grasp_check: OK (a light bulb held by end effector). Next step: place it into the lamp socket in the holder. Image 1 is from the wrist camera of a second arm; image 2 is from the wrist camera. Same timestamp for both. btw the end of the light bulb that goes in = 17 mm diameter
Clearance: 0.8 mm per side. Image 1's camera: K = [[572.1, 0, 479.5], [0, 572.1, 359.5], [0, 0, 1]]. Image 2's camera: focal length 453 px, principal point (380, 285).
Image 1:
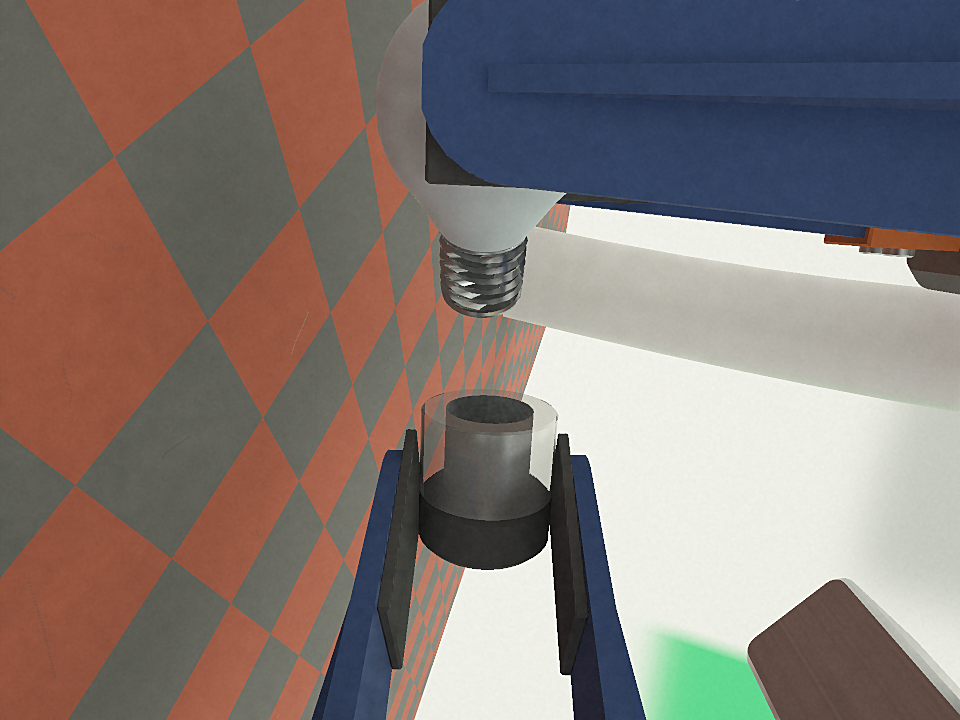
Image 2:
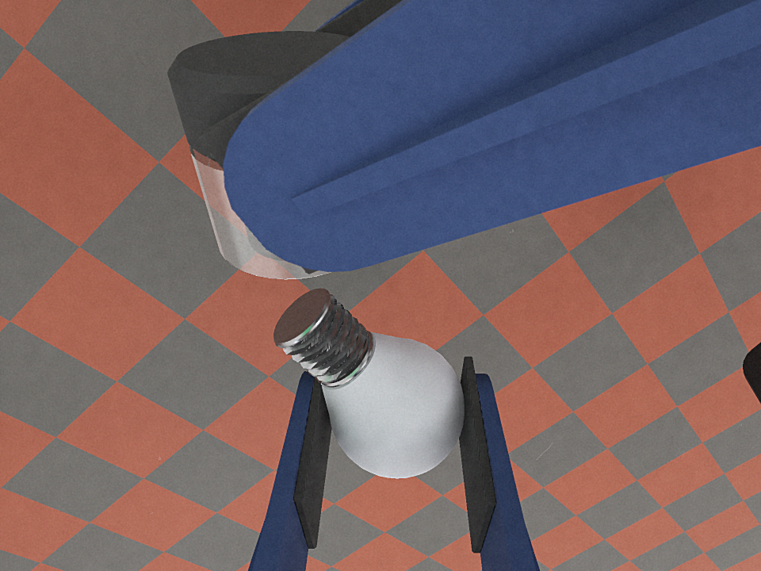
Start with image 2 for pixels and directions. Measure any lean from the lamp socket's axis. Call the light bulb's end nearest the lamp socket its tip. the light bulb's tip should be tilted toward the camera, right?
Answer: yes
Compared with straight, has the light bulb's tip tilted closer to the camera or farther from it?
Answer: Farther from the camera.
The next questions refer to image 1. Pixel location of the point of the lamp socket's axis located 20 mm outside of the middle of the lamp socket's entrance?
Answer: (494, 314)
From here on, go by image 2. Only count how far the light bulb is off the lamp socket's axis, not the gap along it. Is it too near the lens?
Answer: No
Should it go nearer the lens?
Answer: Yes
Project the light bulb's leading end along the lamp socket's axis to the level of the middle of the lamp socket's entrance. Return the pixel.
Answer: (283, 221)
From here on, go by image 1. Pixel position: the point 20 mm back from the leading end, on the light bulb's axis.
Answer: (484, 209)
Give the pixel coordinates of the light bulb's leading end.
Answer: (481, 291)
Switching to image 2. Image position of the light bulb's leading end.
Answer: (299, 314)
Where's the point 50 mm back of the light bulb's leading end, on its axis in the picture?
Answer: (421, 428)
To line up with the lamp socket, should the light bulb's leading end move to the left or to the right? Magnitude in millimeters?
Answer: right, 2.8 mm
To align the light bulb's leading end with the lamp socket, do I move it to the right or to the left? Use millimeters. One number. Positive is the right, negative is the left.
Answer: 2.8
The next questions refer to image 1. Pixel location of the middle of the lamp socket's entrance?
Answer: (489, 408)
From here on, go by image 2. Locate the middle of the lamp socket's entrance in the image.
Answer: (300, 231)
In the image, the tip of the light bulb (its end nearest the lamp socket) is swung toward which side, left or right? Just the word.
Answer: left
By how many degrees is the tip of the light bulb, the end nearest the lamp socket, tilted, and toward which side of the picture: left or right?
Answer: 33° to the left
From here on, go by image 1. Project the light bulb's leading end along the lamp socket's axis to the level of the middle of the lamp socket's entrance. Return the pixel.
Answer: (476, 401)
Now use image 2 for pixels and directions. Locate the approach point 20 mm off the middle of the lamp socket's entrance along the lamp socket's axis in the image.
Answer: (312, 311)
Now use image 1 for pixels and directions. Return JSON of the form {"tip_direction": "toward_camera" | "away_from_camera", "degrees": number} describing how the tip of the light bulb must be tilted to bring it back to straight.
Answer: {"tip_direction": "toward_camera", "degrees": 35}
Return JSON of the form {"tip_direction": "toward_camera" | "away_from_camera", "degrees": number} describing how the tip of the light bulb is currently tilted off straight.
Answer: {"tip_direction": "away_from_camera", "degrees": 35}
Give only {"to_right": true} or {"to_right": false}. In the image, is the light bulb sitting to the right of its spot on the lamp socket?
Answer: {"to_right": false}
